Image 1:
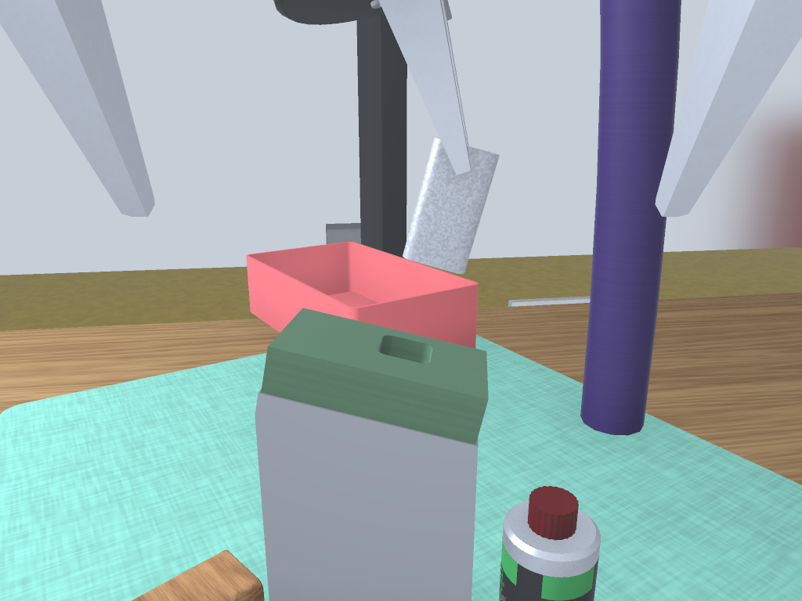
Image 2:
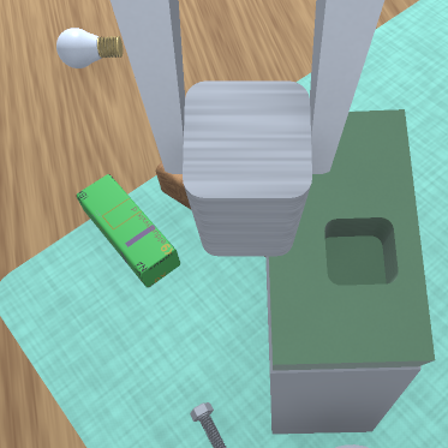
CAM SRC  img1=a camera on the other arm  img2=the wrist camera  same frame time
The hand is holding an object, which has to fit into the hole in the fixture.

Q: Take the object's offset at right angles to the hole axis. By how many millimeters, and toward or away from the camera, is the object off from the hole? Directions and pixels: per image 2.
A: 12.1 mm toward the camera.
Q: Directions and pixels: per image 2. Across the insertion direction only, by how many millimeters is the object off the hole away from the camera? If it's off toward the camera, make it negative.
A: -12.1 mm
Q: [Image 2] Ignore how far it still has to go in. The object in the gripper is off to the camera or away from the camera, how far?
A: To the camera, 12.1 mm.
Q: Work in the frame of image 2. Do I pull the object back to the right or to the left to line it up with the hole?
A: right
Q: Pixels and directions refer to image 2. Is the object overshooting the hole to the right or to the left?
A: left
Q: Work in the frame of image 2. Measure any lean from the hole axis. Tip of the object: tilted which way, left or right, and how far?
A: 3° to the left
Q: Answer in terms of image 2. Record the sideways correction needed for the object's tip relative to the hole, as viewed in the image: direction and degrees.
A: Right, 3°
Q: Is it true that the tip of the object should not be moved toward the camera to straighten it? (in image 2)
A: No
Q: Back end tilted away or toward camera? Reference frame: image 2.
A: toward
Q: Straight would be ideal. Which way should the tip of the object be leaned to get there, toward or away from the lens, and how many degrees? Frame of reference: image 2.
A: Toward the lens, 2°
